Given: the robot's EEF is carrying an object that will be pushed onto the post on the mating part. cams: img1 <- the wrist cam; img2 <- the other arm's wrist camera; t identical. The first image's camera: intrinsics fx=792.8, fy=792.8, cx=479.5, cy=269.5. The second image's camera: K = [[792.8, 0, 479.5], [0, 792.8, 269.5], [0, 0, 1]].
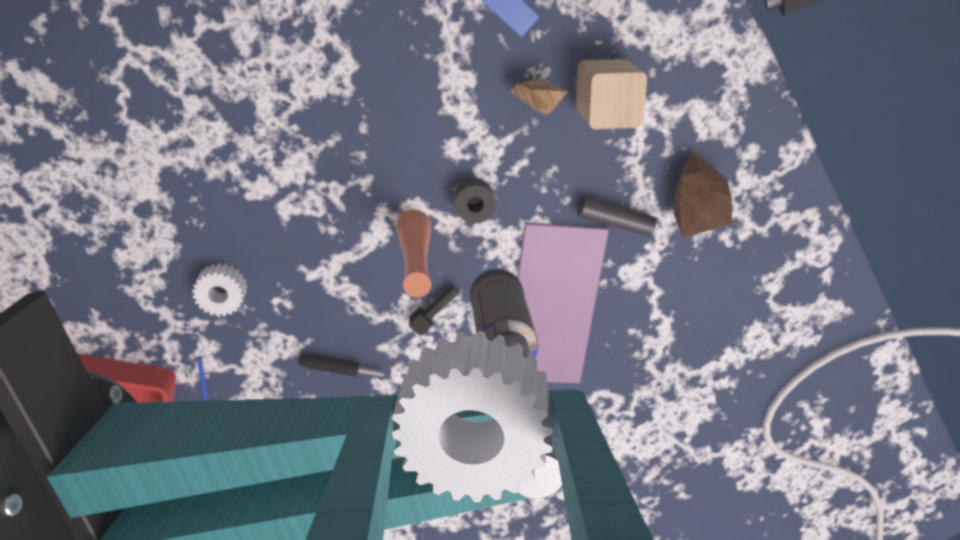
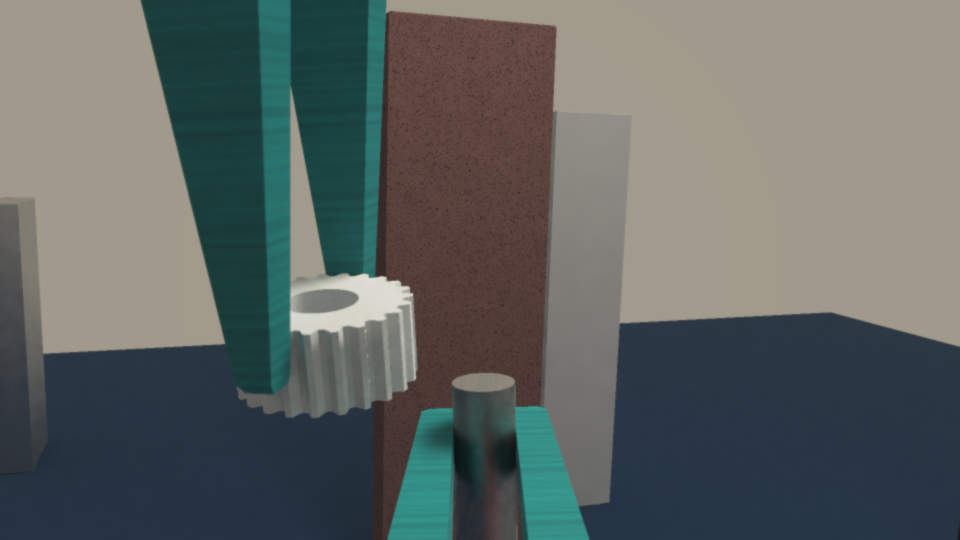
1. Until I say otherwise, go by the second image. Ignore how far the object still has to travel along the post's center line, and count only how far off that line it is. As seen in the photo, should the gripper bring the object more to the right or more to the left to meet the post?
It should bring it more to the right.

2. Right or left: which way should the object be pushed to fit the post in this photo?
It should be pushed to the right.

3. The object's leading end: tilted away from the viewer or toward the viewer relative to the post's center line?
away

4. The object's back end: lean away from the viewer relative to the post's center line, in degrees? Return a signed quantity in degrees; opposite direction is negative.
-8

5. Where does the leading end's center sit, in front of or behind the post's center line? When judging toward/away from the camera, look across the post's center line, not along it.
in front

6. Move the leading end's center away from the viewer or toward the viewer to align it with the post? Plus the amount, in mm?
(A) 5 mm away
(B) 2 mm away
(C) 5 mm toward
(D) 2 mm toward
A

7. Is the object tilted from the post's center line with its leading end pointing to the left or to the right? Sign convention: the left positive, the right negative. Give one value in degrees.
-1
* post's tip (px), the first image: (538, 477)
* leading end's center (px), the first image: (476, 397)
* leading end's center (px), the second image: (328, 376)
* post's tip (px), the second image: (483, 382)
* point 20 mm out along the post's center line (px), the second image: (481, 273)
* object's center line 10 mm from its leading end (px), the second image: (323, 321)
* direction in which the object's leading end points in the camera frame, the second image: [0.03, 0.96, 0.29]
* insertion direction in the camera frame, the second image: [0.02, 0.99, 0.16]
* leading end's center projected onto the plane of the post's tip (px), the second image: (330, 399)
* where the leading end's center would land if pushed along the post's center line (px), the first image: (474, 386)
